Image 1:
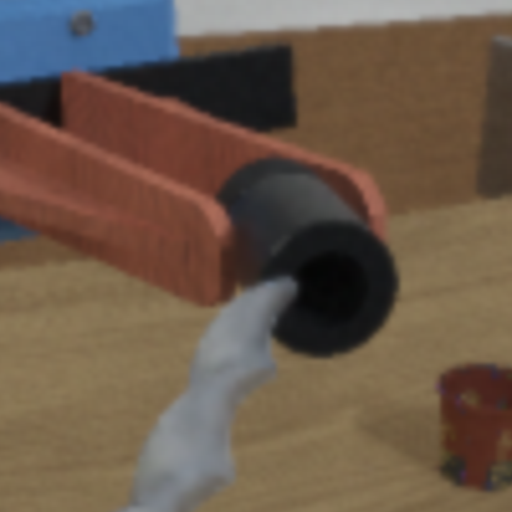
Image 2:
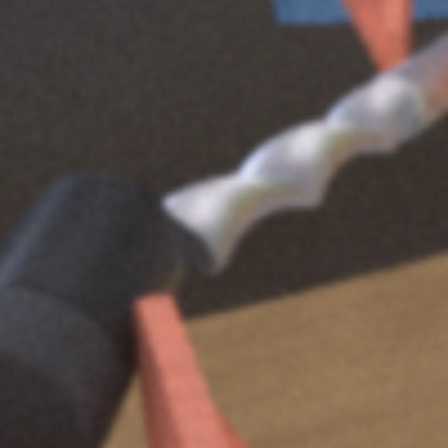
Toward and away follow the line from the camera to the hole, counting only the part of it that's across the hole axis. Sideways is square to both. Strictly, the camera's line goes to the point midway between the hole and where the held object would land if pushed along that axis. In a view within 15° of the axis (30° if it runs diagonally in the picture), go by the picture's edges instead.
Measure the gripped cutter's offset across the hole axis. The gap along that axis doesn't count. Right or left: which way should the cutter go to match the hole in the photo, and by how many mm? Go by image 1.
Right, 7.6 mm

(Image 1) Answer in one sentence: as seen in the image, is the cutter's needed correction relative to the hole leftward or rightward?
Its needed correction is rightward.

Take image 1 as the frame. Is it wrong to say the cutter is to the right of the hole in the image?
Yes

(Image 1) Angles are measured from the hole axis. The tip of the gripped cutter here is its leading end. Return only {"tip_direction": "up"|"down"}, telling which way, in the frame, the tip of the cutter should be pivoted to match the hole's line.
{"tip_direction": "down"}

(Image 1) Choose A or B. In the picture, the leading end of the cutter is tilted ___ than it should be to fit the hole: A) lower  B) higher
B

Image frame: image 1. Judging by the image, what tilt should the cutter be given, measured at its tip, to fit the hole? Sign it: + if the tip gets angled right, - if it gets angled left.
-20°

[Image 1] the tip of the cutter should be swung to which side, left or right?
left

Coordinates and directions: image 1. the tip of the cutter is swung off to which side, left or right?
right
